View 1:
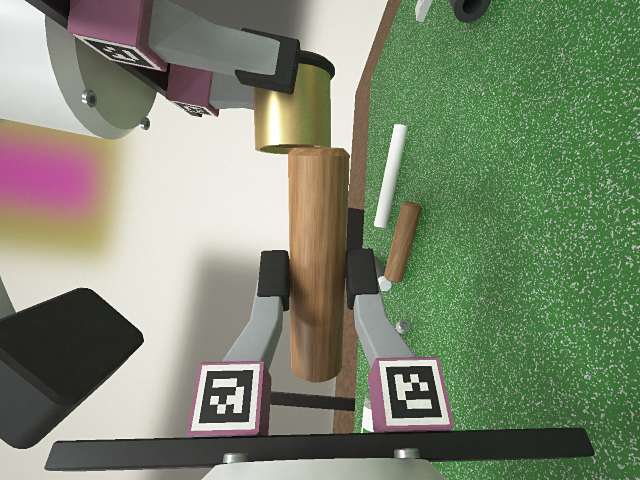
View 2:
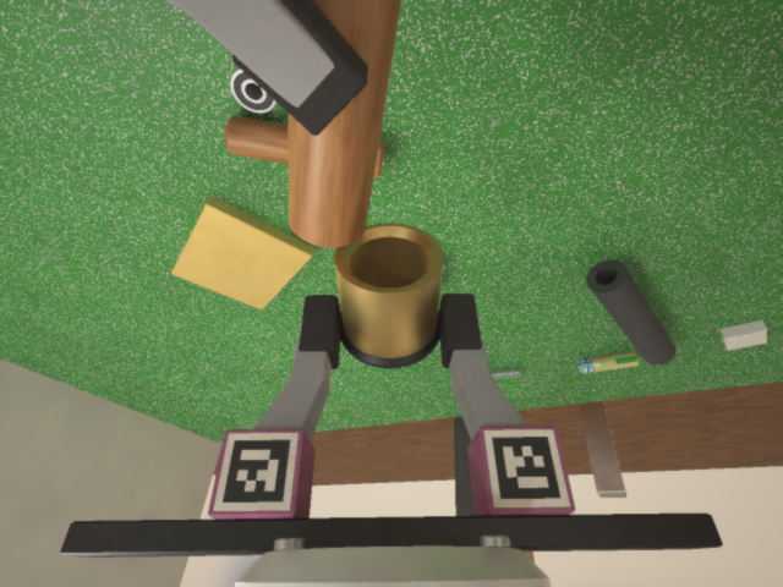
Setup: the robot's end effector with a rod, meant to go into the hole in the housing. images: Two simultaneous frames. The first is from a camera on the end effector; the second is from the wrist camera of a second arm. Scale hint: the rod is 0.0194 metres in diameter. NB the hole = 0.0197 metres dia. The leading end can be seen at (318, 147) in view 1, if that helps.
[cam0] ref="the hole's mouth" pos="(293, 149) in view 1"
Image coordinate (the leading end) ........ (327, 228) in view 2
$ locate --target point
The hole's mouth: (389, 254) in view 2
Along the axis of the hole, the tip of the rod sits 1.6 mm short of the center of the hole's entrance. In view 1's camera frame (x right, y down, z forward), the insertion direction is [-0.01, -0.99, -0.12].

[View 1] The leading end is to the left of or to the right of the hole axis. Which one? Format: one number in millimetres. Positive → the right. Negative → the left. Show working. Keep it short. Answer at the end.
Leading end at (318, 147), hole at (293, 149)
Gap along the axis ≈ 1.6 mm
Pushed straight in, it lands at (318, 142)
Its miss has a component of 25.6 px to the right
Scale that way ≈ 3.0 px/mm
Offset = 25.6 / 3.0 = 8.5 mm
Answer: 8.5
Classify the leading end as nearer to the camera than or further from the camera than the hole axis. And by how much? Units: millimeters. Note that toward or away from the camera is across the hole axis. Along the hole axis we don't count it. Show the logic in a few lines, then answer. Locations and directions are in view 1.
View 1: leading end at (318, 147), hole at (293, 149)
View 2: leading end at (327, 228), hole at (389, 254)
Let g be the gap along the axis, d the offset away from view 1's camera, and s the offset to the right in view 1
s ≈ 8.5 mm
In view 1 it looks -0.6 mm out along the axis: 0.99 g + 0.14 d = -0.6
In view 2 it looks -15.8 mm across the axis (right is positive): 1.0 d + 0.02 s = -15.8
Solving: g = 1.7 mm, d = -16.0 mm
Answer: 16.0 mm nearer
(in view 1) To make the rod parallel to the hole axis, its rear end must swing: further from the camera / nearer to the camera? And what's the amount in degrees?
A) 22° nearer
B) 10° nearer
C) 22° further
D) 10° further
B
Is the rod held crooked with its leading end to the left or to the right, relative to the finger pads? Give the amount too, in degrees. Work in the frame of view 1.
2° right
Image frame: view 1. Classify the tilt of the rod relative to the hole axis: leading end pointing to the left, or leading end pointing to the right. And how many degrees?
1° right
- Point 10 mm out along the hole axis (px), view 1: (293, 178)
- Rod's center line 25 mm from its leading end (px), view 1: (318, 225)
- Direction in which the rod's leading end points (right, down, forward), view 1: [0.01, -0.96, -0.29]
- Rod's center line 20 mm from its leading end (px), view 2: (333, 157)
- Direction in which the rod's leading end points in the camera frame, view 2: [-0.17, 0.69, 0.70]
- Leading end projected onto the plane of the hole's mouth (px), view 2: (328, 233)
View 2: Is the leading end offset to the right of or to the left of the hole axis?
Left
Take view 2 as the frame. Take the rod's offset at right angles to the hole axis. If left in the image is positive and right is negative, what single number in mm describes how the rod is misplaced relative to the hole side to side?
+14.9 mm
